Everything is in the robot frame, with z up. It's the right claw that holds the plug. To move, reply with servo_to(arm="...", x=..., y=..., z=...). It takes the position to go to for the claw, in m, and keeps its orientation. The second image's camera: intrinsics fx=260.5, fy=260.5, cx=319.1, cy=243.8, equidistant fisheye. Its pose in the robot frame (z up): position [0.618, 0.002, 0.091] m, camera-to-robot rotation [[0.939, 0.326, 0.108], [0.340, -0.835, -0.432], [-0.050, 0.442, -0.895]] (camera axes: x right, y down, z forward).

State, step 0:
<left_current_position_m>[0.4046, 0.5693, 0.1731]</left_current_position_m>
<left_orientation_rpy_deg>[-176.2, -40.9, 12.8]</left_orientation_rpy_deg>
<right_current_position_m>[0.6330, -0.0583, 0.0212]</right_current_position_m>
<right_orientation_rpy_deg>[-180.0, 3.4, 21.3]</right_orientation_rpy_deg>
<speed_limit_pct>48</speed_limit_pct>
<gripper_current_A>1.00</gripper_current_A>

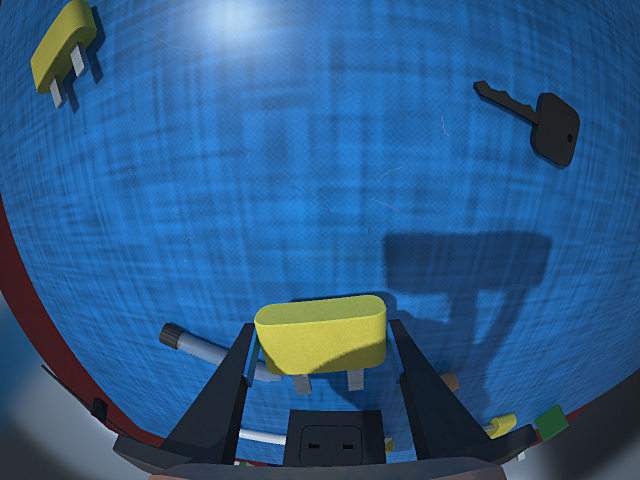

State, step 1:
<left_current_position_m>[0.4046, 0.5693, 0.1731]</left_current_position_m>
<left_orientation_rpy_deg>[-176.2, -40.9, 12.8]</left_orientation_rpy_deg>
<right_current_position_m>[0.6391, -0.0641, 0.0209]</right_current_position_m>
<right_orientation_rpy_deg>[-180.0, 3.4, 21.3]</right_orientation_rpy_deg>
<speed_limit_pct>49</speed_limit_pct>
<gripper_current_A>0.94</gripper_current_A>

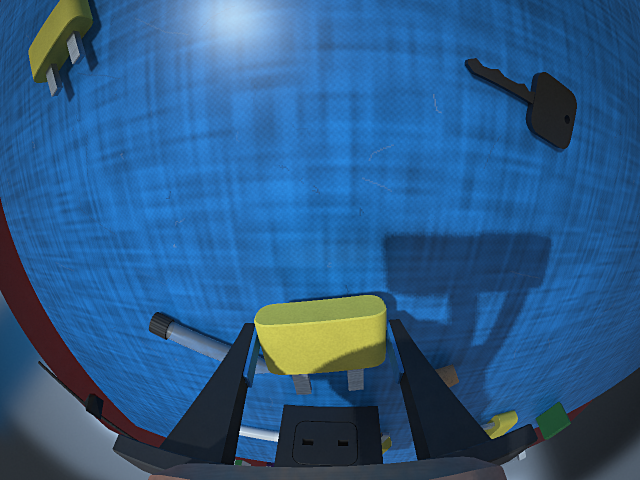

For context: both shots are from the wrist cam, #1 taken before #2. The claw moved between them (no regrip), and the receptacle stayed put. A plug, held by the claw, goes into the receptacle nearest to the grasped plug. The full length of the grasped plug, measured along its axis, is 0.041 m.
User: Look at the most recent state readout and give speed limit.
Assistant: 49%
